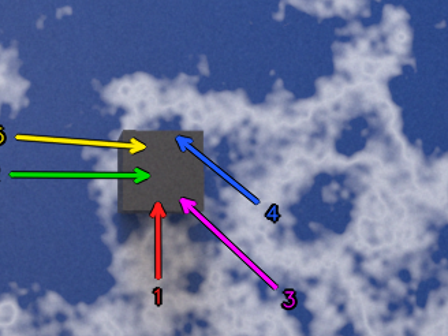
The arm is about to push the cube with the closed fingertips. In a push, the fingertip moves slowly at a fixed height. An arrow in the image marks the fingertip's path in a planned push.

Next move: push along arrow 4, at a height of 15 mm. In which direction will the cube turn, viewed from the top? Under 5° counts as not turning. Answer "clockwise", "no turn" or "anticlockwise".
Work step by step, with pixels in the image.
The push goes from (256, 201) to (178, 138).
In the image, it goes mostly left.
The center of mass is at (158, 173).
The push's line passes above the center of mass.
Pushing left, above the center of mass, turns it counterclockwise.
Answer: anticlockwise
